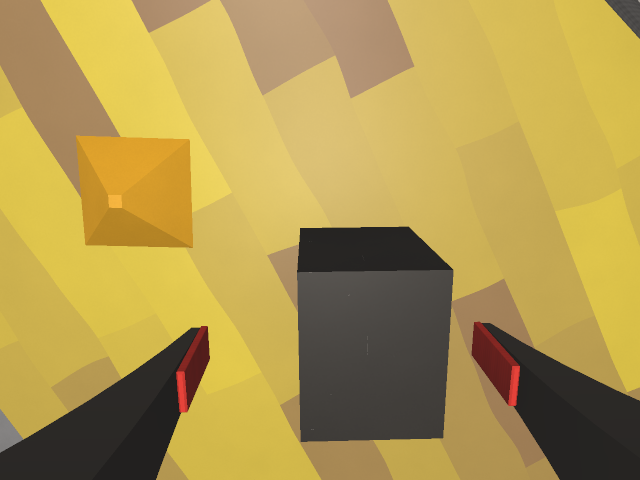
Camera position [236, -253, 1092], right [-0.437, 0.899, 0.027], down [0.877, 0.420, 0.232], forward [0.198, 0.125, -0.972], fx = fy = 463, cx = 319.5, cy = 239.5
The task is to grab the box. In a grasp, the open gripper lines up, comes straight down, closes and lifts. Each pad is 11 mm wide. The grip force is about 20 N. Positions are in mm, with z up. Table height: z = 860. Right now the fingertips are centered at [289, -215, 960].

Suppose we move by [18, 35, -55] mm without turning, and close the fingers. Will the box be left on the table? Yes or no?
No
